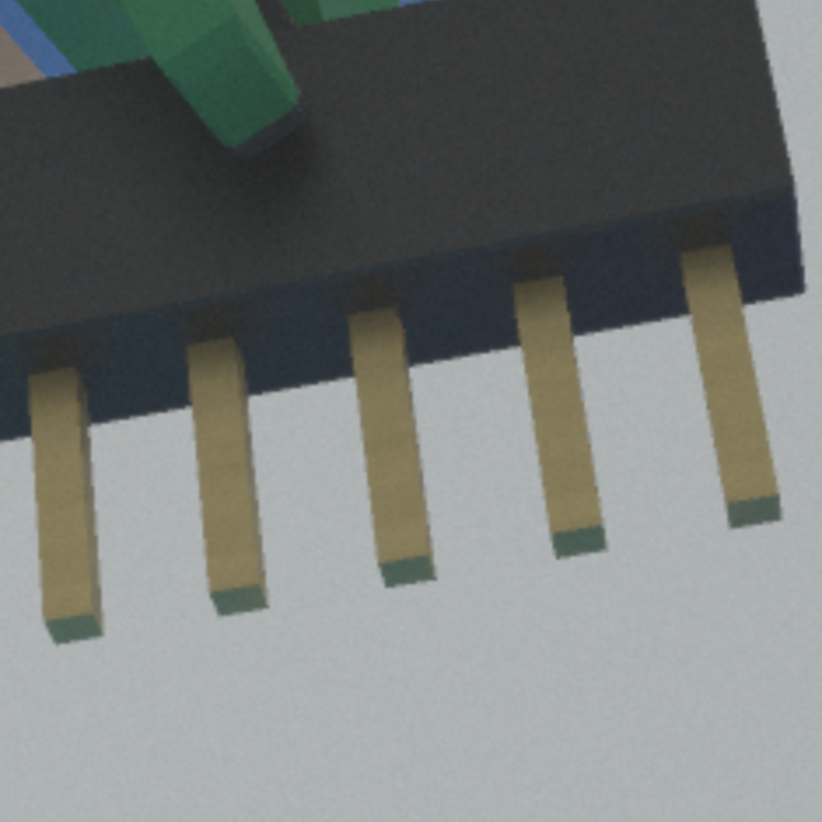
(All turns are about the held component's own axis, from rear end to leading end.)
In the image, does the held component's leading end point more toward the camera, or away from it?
toward

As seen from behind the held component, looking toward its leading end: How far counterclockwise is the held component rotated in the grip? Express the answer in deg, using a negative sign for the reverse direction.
14

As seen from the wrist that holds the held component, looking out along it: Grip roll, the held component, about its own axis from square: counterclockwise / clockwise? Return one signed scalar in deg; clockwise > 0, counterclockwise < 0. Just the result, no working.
-14

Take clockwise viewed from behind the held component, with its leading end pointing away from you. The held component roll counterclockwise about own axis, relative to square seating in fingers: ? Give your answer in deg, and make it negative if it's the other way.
14

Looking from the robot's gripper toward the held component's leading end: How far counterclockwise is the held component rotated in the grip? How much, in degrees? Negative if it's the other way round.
14
